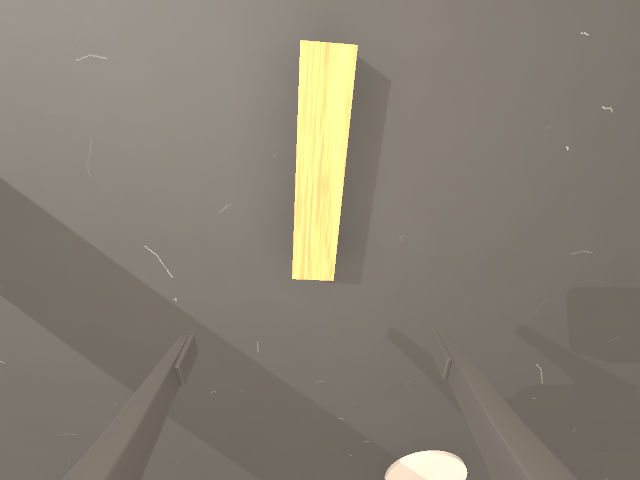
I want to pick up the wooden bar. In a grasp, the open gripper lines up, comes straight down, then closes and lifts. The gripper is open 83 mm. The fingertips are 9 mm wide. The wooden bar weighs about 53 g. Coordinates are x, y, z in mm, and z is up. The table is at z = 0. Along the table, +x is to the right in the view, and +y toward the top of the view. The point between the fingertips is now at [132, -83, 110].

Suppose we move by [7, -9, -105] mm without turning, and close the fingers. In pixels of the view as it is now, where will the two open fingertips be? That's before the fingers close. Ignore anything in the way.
[261, 239] and [383, 237]

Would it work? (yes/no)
yes
